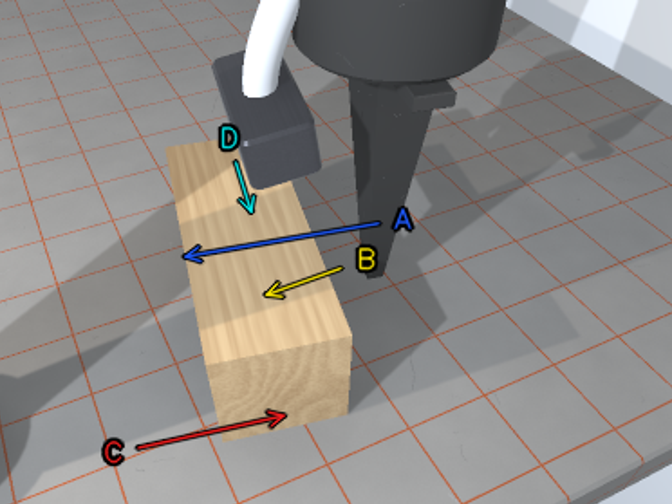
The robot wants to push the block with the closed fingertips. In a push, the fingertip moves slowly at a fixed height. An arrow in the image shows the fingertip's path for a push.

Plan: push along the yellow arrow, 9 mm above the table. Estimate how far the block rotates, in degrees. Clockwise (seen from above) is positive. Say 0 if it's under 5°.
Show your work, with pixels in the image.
The push goes from (341, 268) to (266, 294).
In the image, it goes mostly left.
The center of mass is at (249, 271). Projected to the push's height, it's at (252, 298).
The push's line passes through the center of mass.
Pushing left, through the center of mass, slides it with almost no turn.
Answer: 0
